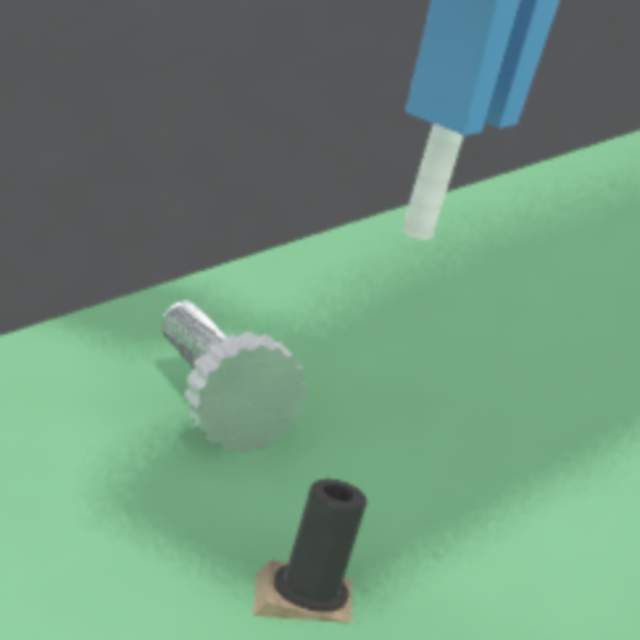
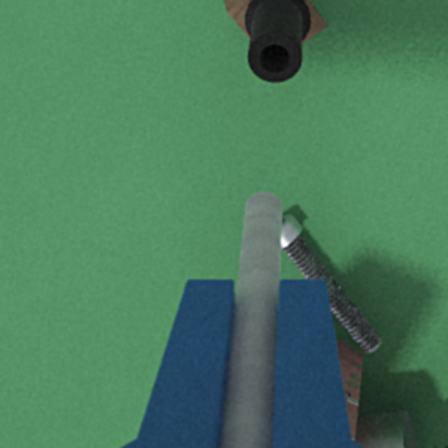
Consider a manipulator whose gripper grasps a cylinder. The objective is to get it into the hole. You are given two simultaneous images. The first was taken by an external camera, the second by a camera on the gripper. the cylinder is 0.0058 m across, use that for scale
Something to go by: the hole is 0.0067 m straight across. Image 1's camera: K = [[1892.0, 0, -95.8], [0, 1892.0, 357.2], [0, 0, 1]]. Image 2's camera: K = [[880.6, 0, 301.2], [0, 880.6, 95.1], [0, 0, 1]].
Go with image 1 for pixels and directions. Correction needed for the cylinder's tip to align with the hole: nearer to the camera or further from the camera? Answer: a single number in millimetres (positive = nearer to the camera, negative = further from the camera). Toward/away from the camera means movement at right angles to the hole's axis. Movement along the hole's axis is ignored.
0.0

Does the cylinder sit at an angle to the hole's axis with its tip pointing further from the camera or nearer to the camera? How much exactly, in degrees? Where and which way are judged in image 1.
nearer, 0.2°
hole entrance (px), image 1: [339, 492]
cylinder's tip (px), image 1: [417, 232]
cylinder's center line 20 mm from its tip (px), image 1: [446, 136]
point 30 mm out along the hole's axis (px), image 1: [377, 365]
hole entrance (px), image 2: [274, 58]
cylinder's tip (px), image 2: [263, 207]
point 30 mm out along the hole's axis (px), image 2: [270, 121]
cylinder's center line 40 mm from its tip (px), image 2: [251, 396]
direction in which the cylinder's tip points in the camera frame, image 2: [0.00, -0.43, 0.90]
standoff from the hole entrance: 59.3 mm
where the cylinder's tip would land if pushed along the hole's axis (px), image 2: [275, 58]
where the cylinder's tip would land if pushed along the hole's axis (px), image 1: [339, 492]
